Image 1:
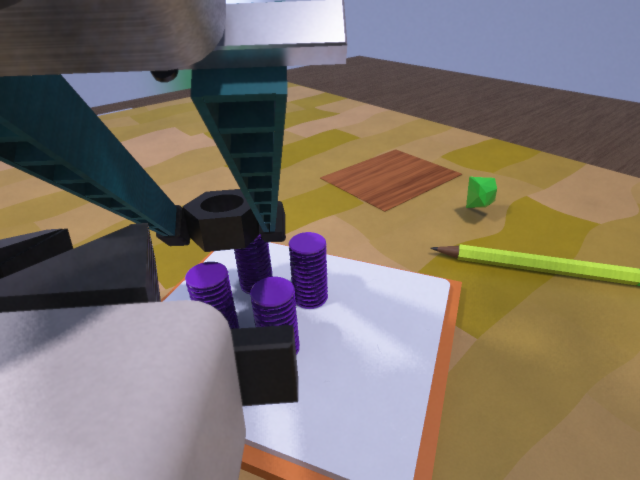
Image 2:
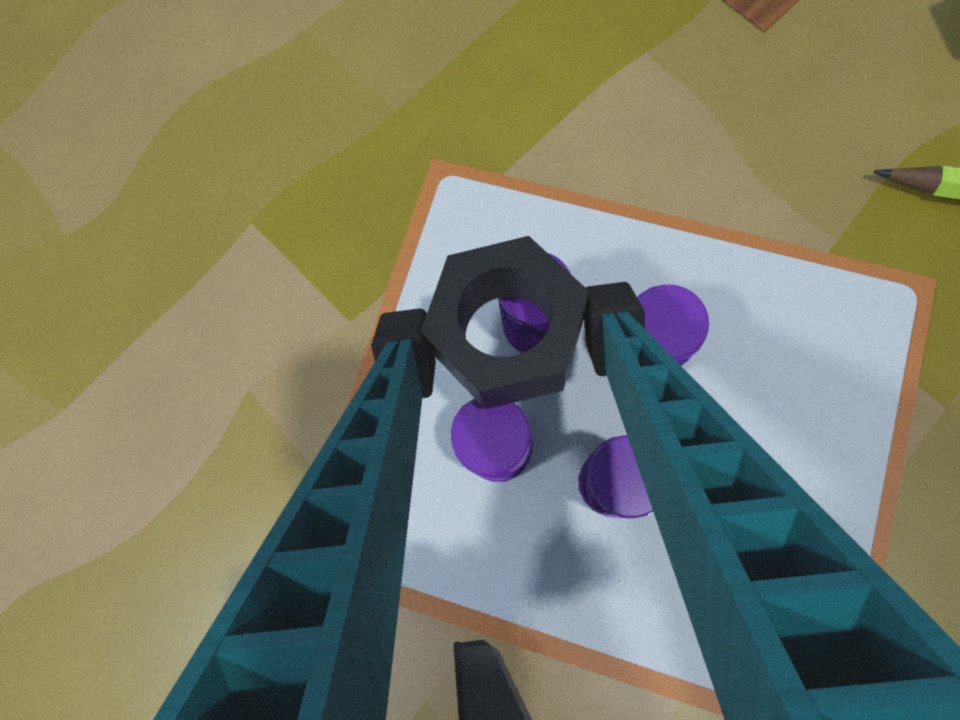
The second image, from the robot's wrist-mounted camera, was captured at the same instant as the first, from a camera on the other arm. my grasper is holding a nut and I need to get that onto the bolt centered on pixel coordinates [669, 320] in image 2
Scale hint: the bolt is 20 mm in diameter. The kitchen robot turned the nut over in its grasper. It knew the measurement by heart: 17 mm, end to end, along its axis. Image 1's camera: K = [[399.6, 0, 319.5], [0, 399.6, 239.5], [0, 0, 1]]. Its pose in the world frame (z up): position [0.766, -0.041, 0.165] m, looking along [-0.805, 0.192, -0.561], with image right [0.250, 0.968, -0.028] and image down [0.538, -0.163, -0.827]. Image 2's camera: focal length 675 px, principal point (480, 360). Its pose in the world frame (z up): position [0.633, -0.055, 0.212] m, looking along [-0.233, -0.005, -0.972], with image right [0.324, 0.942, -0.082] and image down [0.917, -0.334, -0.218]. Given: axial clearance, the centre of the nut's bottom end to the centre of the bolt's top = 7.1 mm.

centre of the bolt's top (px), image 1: (307, 241)
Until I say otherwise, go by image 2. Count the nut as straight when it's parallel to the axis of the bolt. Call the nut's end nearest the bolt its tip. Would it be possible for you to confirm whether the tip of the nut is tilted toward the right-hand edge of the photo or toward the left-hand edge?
It is tilted toward the right-hand edge.
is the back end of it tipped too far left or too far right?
left
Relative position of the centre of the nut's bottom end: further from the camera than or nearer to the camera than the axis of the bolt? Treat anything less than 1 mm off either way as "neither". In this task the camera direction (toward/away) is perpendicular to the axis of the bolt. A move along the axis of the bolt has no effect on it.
nearer
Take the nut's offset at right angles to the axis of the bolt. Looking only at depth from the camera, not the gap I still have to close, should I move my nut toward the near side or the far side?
Toward the far side.
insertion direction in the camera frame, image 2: [0.08, 0.22, 0.97]
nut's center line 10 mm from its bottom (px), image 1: (224, 216)
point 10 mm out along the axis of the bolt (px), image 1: (306, 225)
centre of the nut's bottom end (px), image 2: (508, 336)
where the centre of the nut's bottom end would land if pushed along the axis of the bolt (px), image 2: (509, 343)
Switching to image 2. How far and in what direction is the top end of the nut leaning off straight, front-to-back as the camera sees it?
3.9° away from the camera
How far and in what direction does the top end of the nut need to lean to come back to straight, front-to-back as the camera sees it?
3.9° toward the camera
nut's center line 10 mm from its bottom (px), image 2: (506, 322)
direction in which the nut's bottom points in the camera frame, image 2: [0.09, 0.29, 0.95]
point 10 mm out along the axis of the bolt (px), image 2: (677, 308)
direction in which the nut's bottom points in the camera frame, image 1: [0.03, 0.87, 0.50]
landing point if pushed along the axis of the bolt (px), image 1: (229, 245)
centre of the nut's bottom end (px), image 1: (227, 234)
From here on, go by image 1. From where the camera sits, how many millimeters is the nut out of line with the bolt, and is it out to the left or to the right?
39 mm, to the left
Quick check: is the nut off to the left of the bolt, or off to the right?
It's off to the left.
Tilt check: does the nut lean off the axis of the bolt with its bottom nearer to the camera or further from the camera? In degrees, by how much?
4.2 deg nearer
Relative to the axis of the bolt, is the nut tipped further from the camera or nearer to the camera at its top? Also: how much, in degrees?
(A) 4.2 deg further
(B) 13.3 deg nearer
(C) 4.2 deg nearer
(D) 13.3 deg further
A
